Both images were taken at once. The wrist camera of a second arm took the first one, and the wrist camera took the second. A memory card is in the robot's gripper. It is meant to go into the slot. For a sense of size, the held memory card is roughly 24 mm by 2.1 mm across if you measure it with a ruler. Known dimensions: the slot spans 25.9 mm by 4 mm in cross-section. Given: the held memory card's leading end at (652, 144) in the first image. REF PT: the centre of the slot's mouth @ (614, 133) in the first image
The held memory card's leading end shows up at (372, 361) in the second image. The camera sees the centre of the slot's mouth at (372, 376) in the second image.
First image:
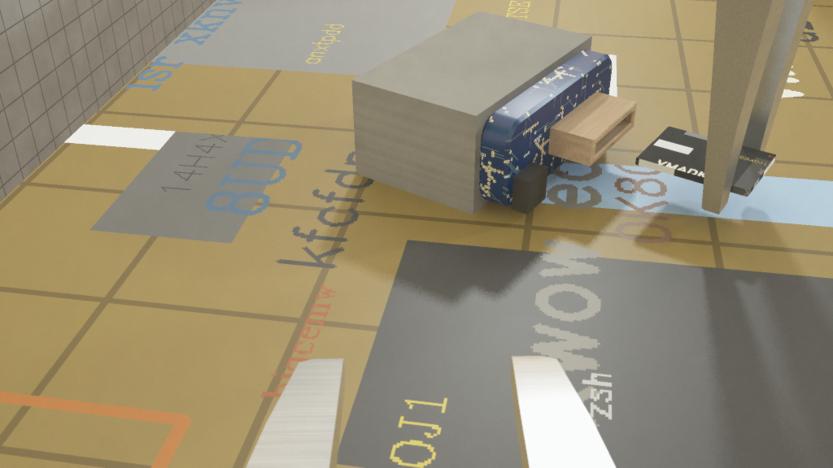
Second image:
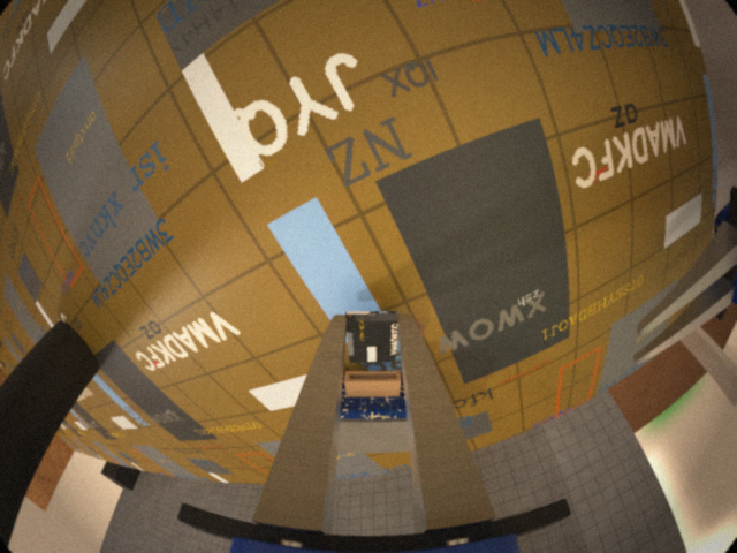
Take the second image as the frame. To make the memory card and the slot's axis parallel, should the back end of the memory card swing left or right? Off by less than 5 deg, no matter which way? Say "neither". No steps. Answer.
neither
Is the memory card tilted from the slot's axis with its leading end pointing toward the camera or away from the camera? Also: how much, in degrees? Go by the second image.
0 deg
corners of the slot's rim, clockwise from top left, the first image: (596, 144), (633, 111), (632, 123), (595, 156)
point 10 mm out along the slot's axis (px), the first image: (646, 142)
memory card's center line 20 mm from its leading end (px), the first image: (719, 163)
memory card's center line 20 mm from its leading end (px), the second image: (372, 332)
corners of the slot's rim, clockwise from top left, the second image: (349, 373), (395, 373), (396, 378), (349, 378)
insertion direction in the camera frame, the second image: [0.02, 0.88, 0.48]
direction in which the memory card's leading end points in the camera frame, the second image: [0.02, 0.88, 0.48]
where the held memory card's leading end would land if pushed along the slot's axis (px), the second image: (372, 375)
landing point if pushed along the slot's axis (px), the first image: (614, 134)
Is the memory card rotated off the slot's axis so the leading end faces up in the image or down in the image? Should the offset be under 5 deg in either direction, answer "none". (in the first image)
none
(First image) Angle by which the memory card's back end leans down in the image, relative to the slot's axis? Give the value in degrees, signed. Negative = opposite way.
0
